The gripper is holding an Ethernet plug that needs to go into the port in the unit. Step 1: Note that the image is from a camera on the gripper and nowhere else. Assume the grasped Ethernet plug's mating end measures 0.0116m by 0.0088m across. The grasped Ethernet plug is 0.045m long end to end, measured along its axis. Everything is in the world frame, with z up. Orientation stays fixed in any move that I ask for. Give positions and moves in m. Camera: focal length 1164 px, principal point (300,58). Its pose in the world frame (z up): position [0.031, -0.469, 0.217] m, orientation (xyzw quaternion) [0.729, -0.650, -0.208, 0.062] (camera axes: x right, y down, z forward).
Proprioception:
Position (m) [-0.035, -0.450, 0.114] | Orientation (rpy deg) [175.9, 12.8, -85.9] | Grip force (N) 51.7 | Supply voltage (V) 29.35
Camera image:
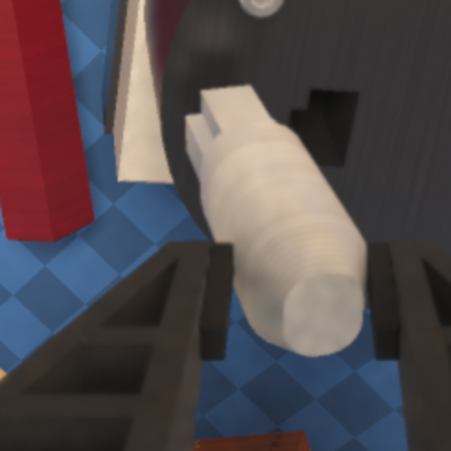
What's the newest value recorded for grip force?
51.7 N
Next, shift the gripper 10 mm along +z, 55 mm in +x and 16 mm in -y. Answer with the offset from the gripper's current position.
[0.055, -0.016, 0.010]
